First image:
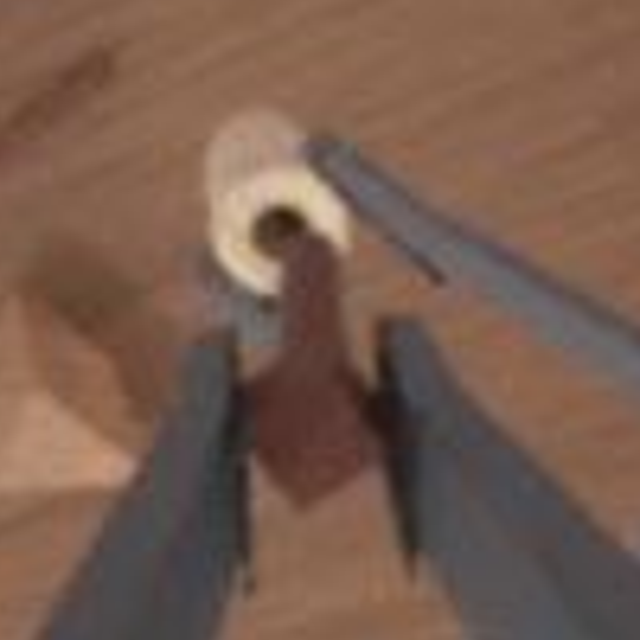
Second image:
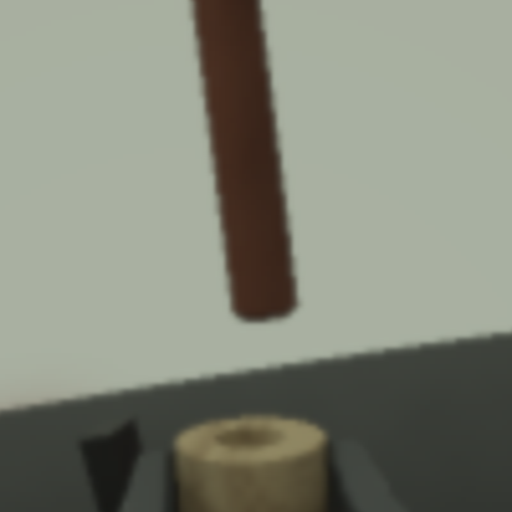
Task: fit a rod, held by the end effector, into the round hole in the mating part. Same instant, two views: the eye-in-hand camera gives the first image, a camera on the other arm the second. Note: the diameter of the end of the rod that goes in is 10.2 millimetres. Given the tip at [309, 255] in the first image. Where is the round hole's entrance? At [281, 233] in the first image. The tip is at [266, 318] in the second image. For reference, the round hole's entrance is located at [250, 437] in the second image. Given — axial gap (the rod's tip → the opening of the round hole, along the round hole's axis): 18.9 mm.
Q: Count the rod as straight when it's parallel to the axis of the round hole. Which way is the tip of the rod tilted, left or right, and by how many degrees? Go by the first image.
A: Right, 5 degrees
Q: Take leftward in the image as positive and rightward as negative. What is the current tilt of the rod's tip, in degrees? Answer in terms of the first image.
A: -5°
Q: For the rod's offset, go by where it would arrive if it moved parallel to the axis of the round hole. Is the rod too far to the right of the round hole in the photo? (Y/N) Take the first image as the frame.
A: Y
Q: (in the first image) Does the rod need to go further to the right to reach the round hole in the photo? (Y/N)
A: N
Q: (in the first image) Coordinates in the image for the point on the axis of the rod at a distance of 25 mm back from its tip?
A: [310, 305]
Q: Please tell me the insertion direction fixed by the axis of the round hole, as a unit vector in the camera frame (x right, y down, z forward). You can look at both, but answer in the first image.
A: [-0.06, -0.40, 0.91]
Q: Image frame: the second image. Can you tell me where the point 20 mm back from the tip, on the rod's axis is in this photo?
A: [250, 186]
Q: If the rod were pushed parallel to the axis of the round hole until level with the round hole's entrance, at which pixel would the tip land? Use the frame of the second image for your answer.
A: [271, 438]
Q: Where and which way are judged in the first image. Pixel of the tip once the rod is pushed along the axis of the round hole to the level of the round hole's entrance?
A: [299, 225]
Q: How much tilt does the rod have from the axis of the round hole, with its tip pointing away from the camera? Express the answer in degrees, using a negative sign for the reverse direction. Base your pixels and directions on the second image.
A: -3
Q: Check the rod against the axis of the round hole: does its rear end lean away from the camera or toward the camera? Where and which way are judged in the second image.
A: away
